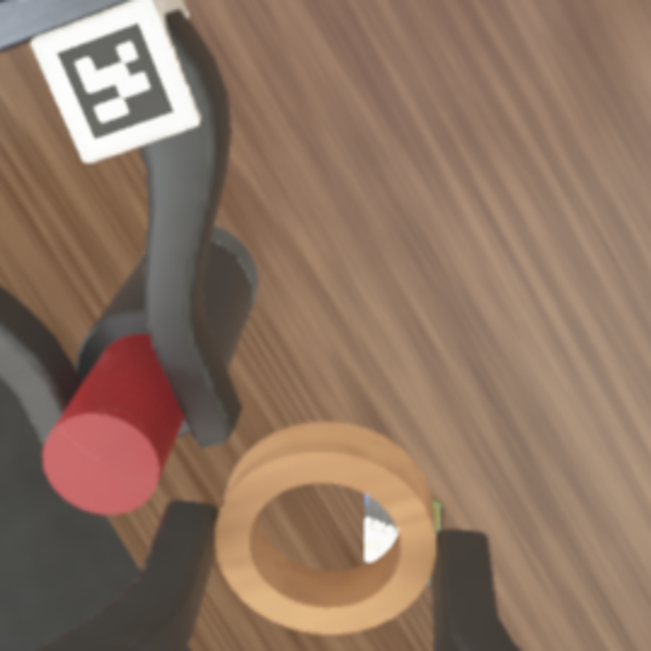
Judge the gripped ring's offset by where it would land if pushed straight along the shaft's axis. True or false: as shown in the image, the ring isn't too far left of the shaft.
True
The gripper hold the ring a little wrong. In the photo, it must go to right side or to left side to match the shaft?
Left side
